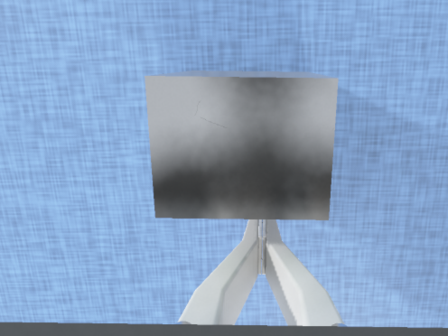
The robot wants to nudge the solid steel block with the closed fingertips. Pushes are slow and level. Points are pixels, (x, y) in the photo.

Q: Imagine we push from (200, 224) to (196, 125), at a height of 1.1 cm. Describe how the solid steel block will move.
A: It slides, and turns clockwise by about 25° (seen from above).
